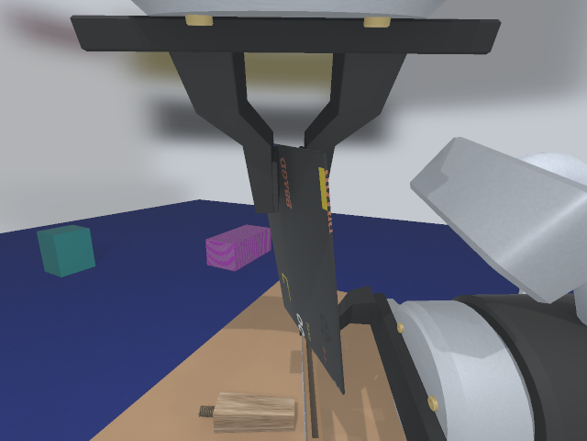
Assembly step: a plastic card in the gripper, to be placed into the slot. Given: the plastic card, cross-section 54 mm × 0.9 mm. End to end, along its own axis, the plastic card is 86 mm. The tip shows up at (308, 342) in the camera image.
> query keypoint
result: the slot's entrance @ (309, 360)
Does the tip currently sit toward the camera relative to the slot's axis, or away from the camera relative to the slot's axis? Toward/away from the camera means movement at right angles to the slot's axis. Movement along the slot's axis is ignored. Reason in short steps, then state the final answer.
Tip at (308, 342), slot at (309, 360)
Gap along the axis ≈ 4.0 mm
Pushed straight in, it lands at (308, 347)
Its miss has a component of 13.2 px away from the camera
Scale that way ≈ 2.1 px/mm
Offset = 13.2 / 2.1 = 6.3 mm
Answer: away
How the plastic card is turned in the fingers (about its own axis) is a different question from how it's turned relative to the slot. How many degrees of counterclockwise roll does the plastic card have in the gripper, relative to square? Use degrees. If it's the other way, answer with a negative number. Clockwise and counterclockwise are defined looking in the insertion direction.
24
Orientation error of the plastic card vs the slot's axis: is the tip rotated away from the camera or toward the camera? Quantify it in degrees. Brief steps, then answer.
Tip at (308, 342)
50 mm back along its center line: (294, 243)
If it were straight, that would be at (309, 251)
The difference has a component of 8.2 px away from the camera
At about 1.61 px/mm, that's 8.2 / 1.61 = 5.1 mm
Its tail end leans asin(5.1 / 50) = 6° that way, so its tip points toward the camera
Answer: toward, 6°
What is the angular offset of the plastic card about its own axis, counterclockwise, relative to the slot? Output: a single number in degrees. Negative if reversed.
25
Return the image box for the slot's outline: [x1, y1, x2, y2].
[304, 310, 318, 437]
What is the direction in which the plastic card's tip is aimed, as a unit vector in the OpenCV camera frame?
[0.13, 0.91, 0.39]
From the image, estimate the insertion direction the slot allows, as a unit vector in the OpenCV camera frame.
[0.02, 0.87, 0.49]
